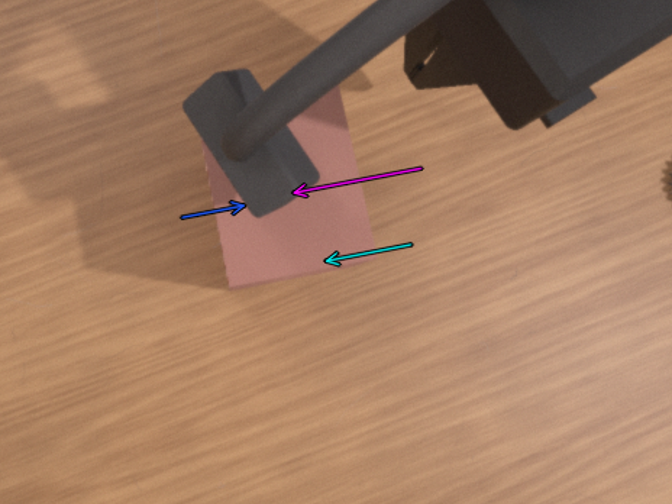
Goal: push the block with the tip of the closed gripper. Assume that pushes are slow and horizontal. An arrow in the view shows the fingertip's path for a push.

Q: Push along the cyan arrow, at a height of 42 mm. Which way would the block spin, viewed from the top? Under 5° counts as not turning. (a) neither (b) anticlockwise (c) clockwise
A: c
